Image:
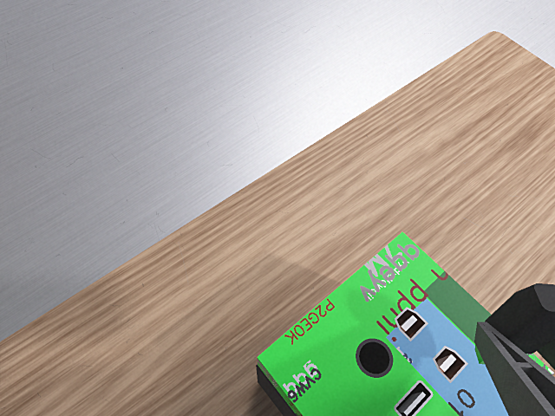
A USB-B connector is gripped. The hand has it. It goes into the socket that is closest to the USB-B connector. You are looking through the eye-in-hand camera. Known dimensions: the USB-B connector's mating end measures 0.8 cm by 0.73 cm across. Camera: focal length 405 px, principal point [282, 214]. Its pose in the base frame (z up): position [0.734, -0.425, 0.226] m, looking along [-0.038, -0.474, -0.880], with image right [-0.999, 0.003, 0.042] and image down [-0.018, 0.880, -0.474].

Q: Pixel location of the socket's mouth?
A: [448, 362]

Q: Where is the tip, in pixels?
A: [487, 353]

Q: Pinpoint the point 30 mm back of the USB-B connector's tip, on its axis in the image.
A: [546, 306]

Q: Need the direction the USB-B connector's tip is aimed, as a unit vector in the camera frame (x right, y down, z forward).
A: [-0.11, 0.65, 0.75]

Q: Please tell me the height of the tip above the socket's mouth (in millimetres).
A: 18.2 mm

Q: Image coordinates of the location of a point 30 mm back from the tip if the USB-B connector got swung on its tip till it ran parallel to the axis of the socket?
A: [548, 331]

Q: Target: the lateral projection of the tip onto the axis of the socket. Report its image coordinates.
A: [473, 353]

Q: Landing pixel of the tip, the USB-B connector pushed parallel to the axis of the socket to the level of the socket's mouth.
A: [461, 362]

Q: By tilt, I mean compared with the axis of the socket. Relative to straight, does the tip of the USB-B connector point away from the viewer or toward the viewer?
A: toward

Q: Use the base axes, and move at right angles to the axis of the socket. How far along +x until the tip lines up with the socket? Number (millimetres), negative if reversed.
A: 4.6

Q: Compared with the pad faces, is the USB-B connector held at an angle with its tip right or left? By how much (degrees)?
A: left, 5.4°

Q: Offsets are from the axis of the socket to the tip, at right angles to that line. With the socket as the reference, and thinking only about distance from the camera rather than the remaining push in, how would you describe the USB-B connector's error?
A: Further from the camera than the target

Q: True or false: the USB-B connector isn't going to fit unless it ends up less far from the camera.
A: True

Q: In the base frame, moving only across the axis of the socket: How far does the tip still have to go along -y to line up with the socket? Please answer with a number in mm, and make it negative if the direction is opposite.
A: -0.1

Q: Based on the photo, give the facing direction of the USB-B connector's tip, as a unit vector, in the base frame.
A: [0.07, 0.21, -0.97]

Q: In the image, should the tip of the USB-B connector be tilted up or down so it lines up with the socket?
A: up

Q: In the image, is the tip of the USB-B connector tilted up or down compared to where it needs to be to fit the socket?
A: down

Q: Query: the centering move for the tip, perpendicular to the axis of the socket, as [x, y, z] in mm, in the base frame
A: [4.6, 0.1, 0.0]

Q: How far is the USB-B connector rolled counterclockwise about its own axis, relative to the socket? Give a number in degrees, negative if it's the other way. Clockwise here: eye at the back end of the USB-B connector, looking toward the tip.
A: -42.5

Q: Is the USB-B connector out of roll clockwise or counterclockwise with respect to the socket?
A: clockwise
